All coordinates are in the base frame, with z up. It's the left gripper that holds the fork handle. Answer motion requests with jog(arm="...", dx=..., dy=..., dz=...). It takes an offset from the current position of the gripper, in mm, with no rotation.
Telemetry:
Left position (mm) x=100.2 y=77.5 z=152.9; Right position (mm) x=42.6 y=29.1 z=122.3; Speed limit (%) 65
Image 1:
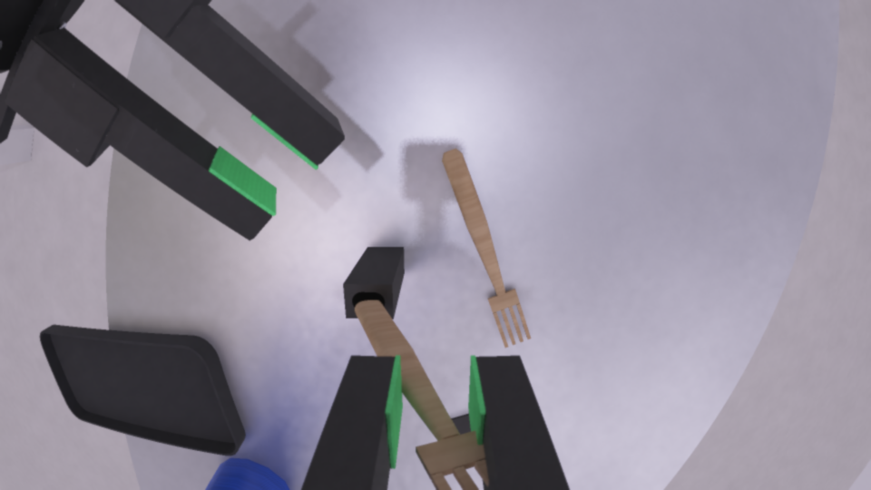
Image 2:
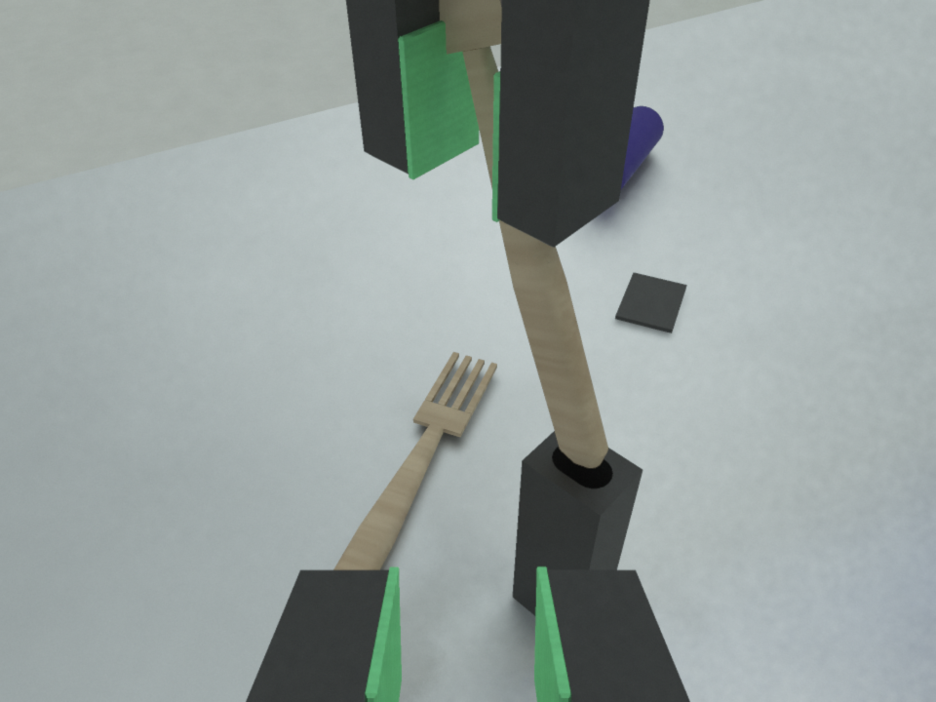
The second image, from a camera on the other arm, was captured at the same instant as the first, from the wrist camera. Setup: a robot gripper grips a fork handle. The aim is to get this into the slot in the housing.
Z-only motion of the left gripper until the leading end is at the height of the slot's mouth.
jog(arm="left", dx=0.0, dy=0.0, dz=-1.6)

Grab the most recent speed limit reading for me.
65%
